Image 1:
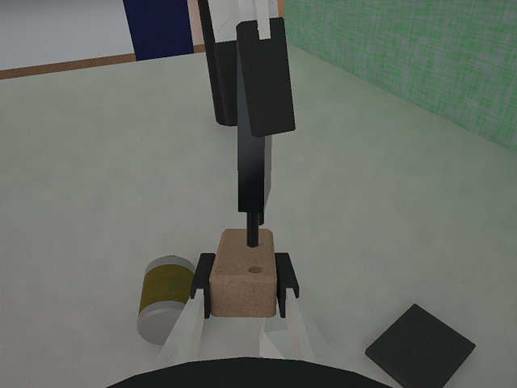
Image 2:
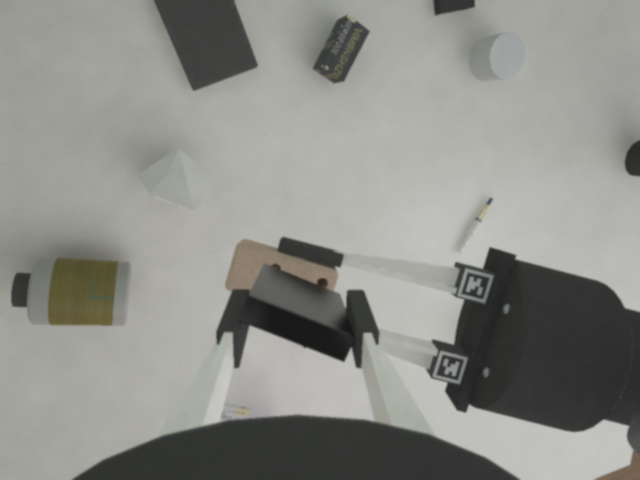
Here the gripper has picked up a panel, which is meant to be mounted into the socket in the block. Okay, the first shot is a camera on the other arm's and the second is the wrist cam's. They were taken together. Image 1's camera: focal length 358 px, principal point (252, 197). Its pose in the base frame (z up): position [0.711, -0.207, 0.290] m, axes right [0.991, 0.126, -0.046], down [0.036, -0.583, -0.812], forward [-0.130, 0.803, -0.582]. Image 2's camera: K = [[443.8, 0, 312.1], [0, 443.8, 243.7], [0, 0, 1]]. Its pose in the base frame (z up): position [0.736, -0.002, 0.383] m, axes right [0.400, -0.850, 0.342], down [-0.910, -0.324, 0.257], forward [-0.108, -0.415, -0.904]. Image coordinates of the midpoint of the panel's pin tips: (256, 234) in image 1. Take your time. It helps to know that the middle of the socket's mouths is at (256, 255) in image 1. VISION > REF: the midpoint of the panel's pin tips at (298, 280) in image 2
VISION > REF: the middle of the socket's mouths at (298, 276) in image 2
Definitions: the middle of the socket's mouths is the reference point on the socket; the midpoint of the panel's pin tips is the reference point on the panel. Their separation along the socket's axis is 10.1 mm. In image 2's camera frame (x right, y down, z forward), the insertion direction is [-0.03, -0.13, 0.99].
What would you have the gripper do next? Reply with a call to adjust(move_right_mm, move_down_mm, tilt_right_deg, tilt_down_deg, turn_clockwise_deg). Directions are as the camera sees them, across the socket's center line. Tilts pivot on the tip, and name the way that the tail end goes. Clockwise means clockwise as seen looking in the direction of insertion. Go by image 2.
adjust(0.1, 0.0, 0, 0, -5)
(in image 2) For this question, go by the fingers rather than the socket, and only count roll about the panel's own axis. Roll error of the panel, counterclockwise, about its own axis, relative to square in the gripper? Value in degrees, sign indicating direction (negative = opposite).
-22
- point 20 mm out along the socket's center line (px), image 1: (256, 212)
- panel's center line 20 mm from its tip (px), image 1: (256, 188)
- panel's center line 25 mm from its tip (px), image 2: (298, 292)
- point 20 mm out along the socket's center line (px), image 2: (298, 285)
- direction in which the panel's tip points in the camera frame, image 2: [-0.03, -0.12, 0.99]
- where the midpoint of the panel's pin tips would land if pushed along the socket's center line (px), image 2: (298, 276)
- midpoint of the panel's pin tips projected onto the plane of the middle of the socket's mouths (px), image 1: (256, 255)
